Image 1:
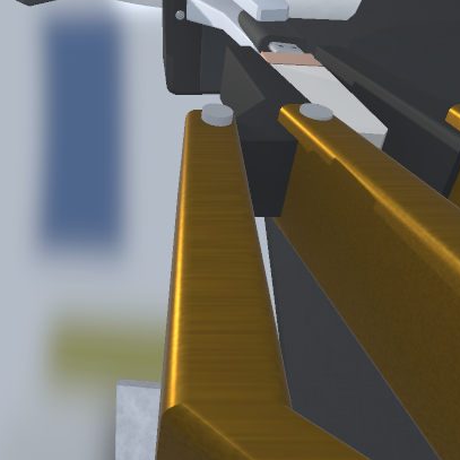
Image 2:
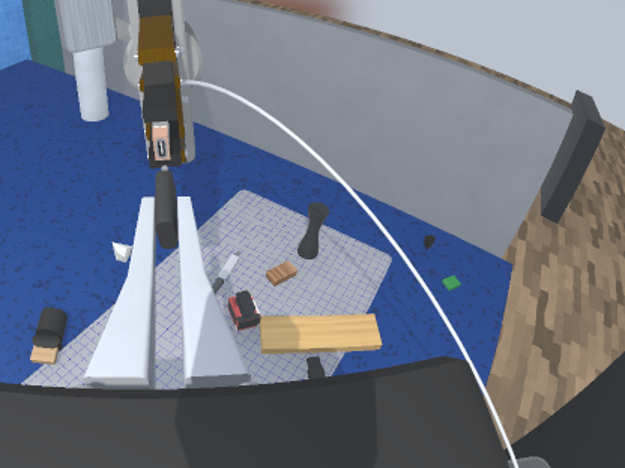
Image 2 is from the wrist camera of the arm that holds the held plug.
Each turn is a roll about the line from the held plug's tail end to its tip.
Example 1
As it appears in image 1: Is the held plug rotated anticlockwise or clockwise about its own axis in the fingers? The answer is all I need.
clockwise
